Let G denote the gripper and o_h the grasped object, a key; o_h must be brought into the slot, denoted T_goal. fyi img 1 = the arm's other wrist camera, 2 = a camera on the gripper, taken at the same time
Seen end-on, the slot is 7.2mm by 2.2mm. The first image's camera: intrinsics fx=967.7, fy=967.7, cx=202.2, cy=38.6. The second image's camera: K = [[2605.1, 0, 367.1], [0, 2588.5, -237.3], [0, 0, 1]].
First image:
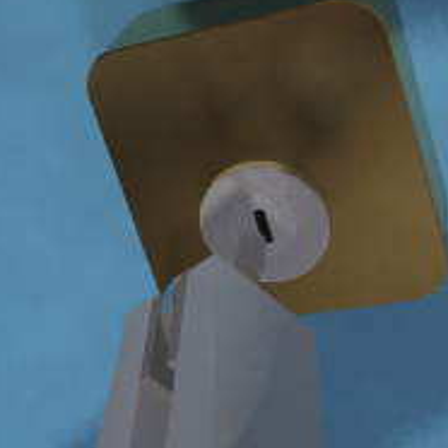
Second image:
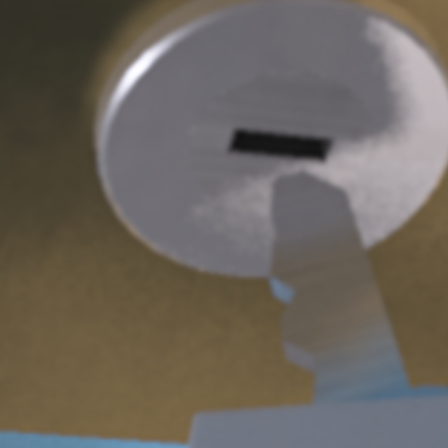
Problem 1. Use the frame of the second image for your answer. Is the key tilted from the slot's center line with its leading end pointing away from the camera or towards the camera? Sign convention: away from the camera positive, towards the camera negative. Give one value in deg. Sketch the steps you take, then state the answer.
If it were straight, the key would be seen about 42° from end-on
It's seen about 43° from end-on
Its rear end leans 43 - 42 = 1° away from the camera, so its leading end points towards the camera
Final answer: -1
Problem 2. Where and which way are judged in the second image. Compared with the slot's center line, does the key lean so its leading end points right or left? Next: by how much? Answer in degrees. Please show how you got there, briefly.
Leading end at (290, 183)
20 mm back along its center line: (353, 398)
If it were straight, that would be at (338, 397)
The difference has a component of 14.8 px right
At about 16.38 px/mm, that's 14.8 / 16.38 = 0.9 mm
Its rear end leans asin(0.9 / 20) = 3° that way, so its leading end points left
Final answer: left, 3 degrees
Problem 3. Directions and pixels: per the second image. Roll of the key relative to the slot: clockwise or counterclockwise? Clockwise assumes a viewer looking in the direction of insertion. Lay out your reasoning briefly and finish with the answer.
Across its leading end, its midline runs from (276, 187) to (305, 179)
Matched to the slot, that would run from (276, 182) to (305, 184)
So it's rolled about 26° counterclockwise
Final answer: counterclockwise
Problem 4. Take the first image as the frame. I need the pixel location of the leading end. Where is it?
(259, 237)
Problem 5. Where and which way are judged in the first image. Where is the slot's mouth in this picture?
(263, 226)
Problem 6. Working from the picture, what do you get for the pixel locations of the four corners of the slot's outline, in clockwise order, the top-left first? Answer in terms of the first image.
(252, 210), (263, 209), (273, 242), (263, 243)
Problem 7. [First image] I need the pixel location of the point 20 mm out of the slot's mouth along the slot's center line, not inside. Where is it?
(244, 286)
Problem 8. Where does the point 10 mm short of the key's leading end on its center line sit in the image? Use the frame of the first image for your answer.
(248, 265)
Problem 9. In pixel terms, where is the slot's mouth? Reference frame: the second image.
(280, 144)
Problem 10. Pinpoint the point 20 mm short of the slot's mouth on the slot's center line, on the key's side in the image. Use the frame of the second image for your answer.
(326, 349)
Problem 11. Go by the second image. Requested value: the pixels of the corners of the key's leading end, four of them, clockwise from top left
(273, 178), (303, 170), (307, 189), (278, 197)
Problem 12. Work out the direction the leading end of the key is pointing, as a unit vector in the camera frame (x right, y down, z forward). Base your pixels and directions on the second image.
[-0.22, -0.53, 0.82]
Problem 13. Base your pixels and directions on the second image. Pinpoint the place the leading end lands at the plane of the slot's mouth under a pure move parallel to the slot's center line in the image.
(282, 144)
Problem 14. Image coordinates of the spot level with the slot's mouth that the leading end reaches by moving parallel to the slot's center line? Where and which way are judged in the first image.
(262, 226)
